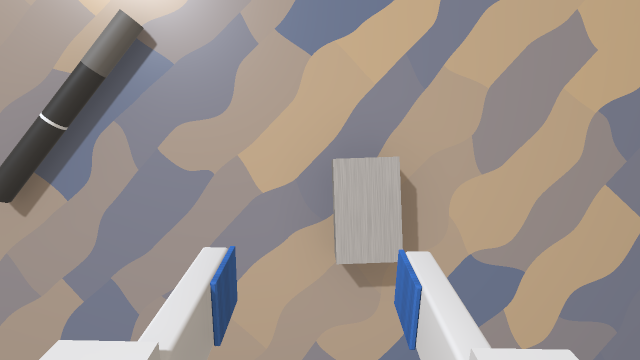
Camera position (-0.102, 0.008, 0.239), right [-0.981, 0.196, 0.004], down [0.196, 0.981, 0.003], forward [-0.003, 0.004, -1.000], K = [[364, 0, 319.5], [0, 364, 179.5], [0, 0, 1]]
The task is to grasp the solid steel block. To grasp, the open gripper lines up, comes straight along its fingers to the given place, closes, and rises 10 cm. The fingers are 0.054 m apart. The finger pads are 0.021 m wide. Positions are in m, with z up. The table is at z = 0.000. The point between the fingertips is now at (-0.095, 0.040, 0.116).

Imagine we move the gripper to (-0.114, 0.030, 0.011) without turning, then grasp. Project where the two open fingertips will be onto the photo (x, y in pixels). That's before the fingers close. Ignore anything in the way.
(301, 209) and (387, 210)

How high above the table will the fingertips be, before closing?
0.011 m

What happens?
A finger hits the solid steel block on the way in.

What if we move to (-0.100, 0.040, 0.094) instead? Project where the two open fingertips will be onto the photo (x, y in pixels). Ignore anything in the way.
(261, 256) and (396, 259)

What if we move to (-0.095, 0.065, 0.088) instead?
(263, 314) and (393, 317)

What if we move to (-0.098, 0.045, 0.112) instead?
(249, 283) and (404, 286)

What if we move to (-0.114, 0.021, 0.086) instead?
(289, 202) and (417, 205)
